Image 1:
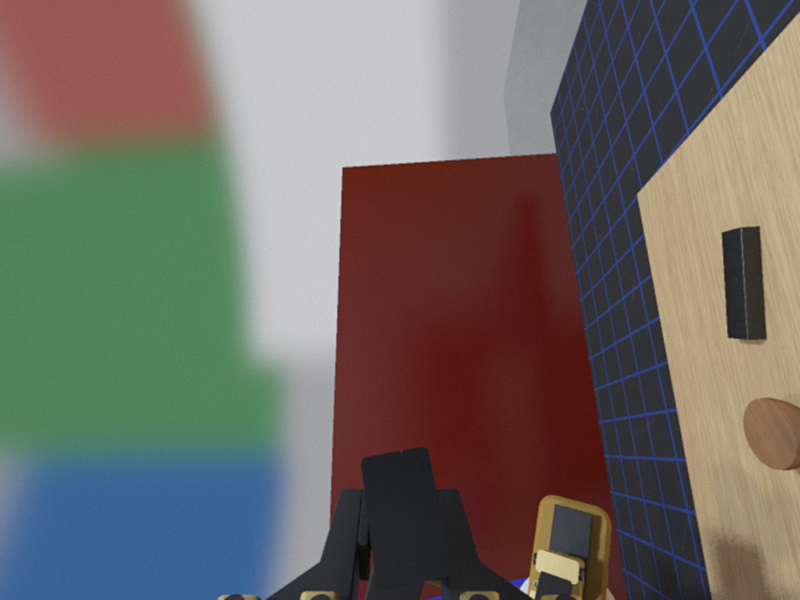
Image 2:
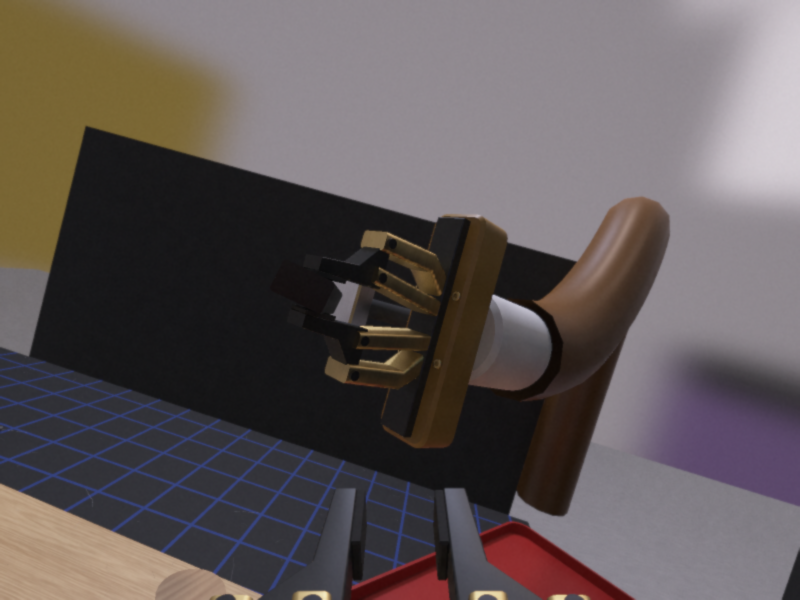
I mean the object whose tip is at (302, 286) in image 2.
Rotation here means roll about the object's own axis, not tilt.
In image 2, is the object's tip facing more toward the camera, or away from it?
toward
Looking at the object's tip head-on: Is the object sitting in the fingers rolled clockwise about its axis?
yes
